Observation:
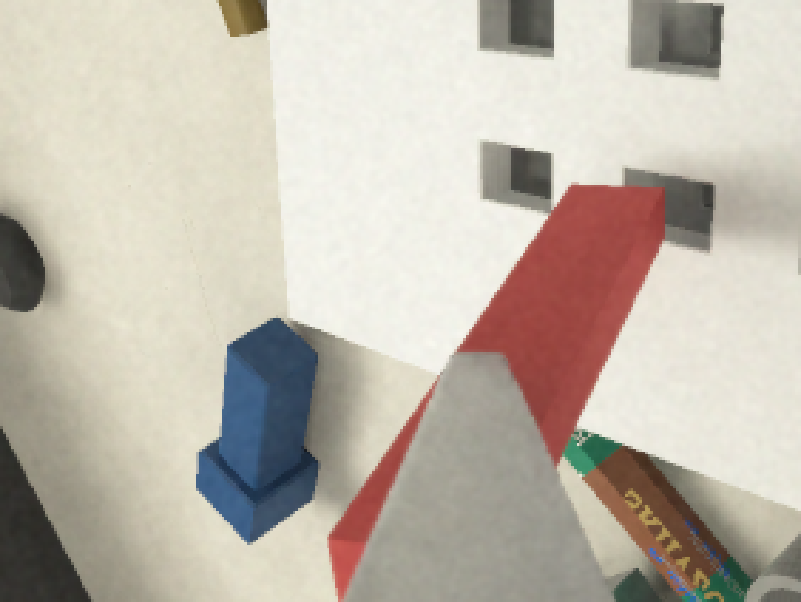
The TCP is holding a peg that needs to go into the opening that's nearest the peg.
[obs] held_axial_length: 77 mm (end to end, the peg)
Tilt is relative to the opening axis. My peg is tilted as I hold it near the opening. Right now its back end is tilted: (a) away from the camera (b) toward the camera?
b

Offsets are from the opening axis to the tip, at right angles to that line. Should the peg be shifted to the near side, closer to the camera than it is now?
Yes

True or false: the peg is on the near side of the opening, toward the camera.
False

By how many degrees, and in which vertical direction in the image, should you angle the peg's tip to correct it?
18° down

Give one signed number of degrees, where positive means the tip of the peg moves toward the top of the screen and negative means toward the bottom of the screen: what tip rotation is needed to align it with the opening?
-18

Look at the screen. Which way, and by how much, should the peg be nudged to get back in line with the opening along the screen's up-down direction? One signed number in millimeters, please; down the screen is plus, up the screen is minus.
+1.7 mm

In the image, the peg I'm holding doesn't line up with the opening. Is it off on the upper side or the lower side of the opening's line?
upper
